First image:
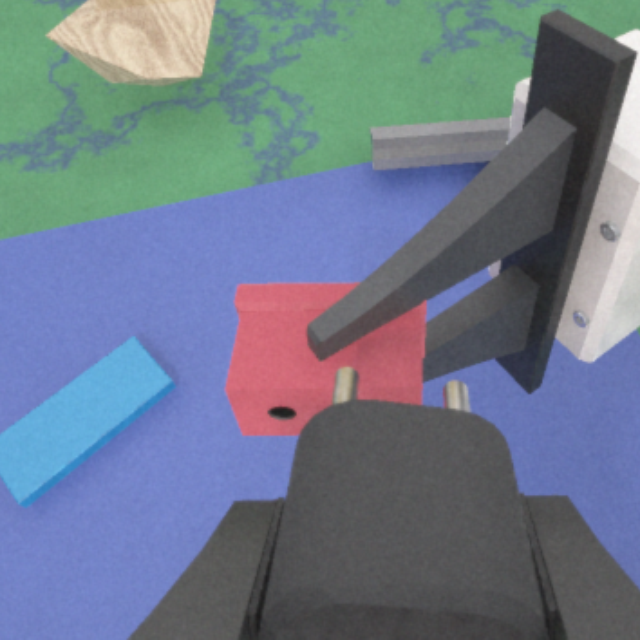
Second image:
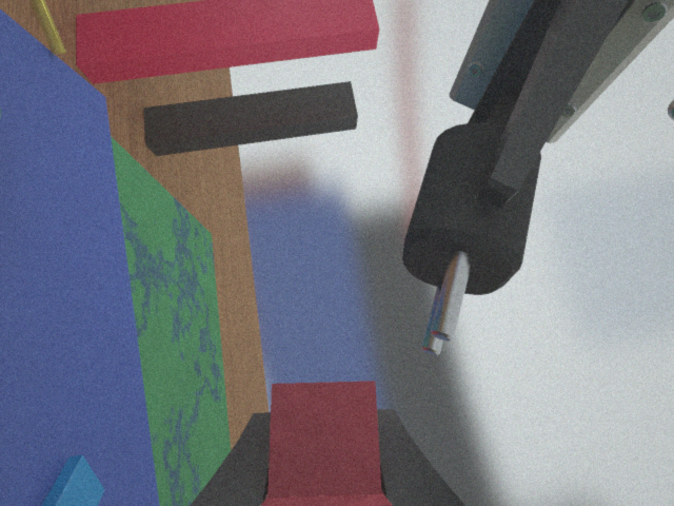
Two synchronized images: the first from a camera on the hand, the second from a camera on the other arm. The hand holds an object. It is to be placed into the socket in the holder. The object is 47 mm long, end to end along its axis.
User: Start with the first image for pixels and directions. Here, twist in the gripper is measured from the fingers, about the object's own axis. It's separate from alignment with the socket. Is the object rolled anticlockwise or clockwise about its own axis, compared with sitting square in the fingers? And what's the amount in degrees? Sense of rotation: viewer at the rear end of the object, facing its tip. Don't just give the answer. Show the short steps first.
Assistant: Across its tip, its midline runs from x=335, y=374 to x=466, y=389
Square in the fingers, that would run from x=334, y=382 to x=467, y=381
So it's rolled about 9° clockwise
=> Clockwise, 9 degrees
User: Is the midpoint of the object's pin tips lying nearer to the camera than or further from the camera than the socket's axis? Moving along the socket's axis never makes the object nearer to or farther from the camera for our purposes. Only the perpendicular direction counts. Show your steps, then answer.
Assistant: The first image: tip at x=401, y=381, socket at x=328, y=412
The second image: tip at x=435, y=345, socket at x=323, y=383
Let g be the gap along the axis, d the offset away from the first image's camera, and s the offset to the right in the first image
s ≈ 13.6 mm
In the first image it looks -5.6 mm out along the axis: 0.89 g + 0.46 d - 0.03 s = -5.6
In the second image it looks 23.4 mm across the axis (right is positive): -1.0 d - 0.07 s = 23.4
Solving: g = 6.8 mm, d = -24.4 mm
=> Nearer
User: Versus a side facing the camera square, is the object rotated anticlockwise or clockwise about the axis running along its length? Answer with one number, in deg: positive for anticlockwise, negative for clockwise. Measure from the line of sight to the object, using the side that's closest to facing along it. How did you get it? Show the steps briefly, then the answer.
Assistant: Across its tip, its midline runs from x=335, y=374 to x=466, y=389
Square to the camera, that would run from x=334, y=382 to x=467, y=381
So it's rolled about 9° clockwise
=> -9
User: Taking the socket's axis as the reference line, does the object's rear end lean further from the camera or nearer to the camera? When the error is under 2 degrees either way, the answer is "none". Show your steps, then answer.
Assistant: If it were straight, the object would be seen about 60° from end-on
It's seen about 39° from end-on
Its rear end leans 60 - 39 = 21° nearer to the camera, so its tip points further from the camera
=> Nearer
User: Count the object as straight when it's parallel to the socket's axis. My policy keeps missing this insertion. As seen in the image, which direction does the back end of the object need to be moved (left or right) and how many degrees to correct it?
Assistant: Right, 2 degrees
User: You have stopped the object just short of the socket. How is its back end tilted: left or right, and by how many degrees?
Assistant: Left, 2°
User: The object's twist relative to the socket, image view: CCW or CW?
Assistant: CW
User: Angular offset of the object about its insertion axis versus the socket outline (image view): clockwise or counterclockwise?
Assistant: clockwise
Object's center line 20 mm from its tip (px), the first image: x=401, y=472
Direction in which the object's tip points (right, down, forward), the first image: [-0.02, -0.41, 0.91]
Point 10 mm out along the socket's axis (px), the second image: x=323, y=340
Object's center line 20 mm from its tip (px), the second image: x=456, y=260
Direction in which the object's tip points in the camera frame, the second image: [-0.33, 0.88, -0.33]
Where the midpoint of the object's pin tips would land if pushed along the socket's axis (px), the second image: x=438, y=379
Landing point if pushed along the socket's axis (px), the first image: x=401, y=349
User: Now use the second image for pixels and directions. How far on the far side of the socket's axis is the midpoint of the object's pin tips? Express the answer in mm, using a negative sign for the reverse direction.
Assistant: -11.9
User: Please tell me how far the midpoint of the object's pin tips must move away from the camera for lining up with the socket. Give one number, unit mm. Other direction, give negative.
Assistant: 11.9
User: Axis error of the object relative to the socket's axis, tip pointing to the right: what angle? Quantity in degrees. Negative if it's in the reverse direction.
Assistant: -20
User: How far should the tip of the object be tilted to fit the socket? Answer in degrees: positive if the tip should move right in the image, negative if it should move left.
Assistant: +20°
